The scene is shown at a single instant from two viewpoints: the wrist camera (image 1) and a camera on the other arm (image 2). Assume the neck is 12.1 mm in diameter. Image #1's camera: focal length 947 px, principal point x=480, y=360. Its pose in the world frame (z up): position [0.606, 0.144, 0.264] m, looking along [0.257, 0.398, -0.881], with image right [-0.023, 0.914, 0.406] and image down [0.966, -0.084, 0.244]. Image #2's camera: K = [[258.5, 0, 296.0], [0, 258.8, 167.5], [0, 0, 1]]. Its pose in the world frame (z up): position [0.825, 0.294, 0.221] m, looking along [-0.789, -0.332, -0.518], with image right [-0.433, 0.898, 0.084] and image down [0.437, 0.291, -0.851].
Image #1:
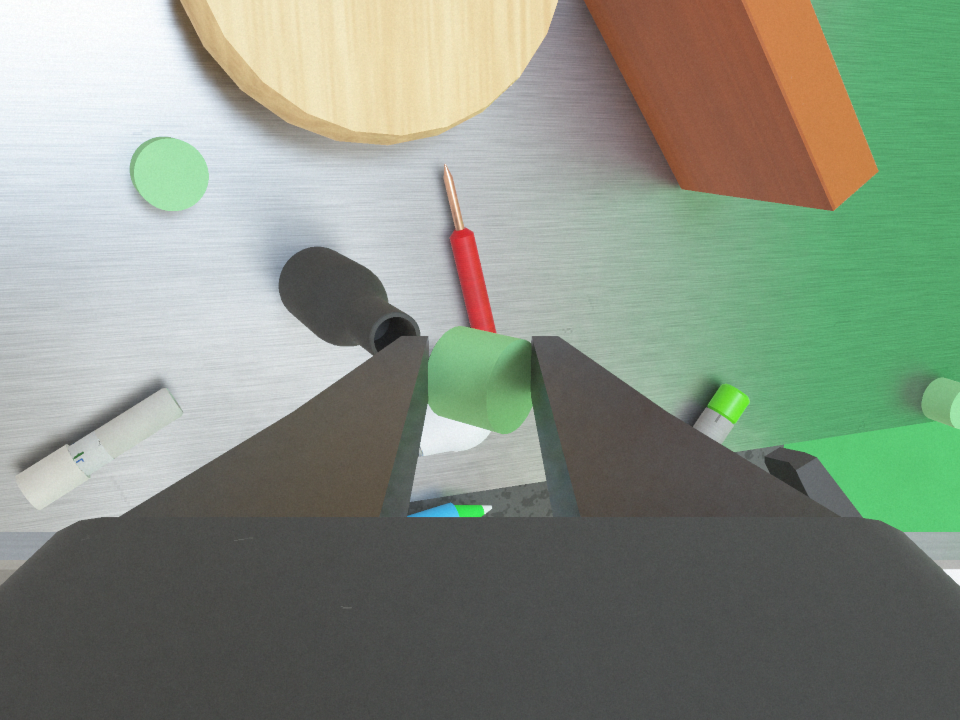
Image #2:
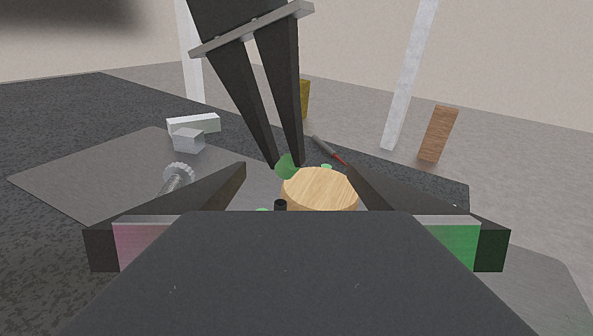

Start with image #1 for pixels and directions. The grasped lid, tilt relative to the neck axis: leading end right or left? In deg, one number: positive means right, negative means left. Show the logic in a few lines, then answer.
Leading end at x=452, y=371
10 mm back along its center line: x=495, y=382
If it were straight, that would be at x=473, y=385
The difference has a component of 25.7 px right
At about 5.0 px/mm, that's 25.7 / 5.0 = 5.1 mm
Its tail end leans asin(5.1 / 10) = 31° that way, so its leading end points left
So: -31
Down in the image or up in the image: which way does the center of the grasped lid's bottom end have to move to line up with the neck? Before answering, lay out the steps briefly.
Leading end at x=452, y=371, neck at x=395, y=338
Gap along the axis ≈ 33.5 mm
Pushed straight on, it lands at x=395, y=333
Its miss has a component of 5.5 px up in the image
Scale that way ≈ 4.36 px/mm
Offset = 5.5 / 4.36 = 1.3 mm
So: down
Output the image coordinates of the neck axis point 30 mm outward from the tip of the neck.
x=445, y=373
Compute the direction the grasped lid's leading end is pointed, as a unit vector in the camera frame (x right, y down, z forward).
[-0.82, -0.19, 0.54]
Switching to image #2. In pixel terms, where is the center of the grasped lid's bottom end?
x=283, y=171
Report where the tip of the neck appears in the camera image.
x=280, y=202
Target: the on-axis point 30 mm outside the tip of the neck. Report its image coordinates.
x=282, y=175
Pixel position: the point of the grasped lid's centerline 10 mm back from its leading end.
x=289, y=164
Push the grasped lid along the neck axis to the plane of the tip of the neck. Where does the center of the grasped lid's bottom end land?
x=281, y=201
